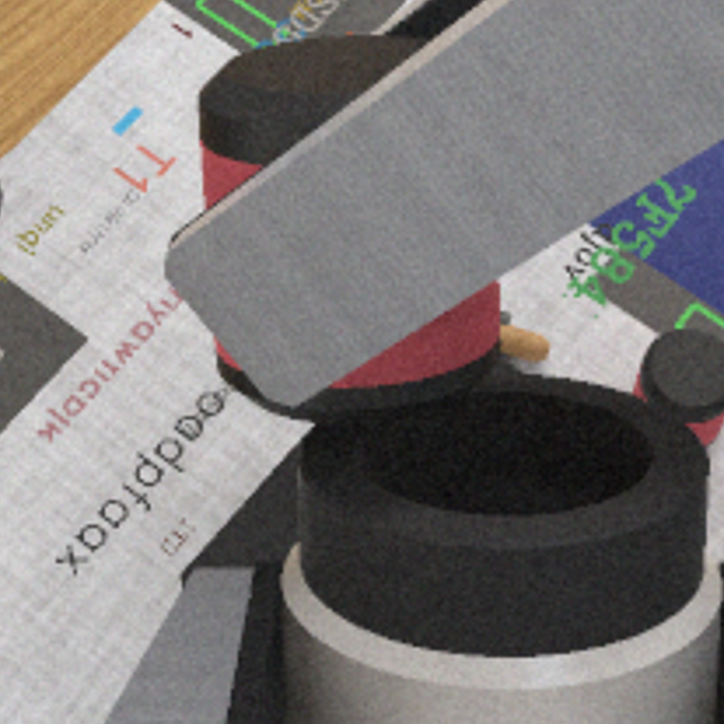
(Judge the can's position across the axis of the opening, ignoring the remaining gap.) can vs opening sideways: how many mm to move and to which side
11.4 mm, right
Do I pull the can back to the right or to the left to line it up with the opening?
right
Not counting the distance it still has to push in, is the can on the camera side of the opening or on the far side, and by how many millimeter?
On the far side, 2.2 mm.
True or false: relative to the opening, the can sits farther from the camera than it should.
True
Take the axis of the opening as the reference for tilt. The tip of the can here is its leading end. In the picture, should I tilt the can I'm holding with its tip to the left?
Yes
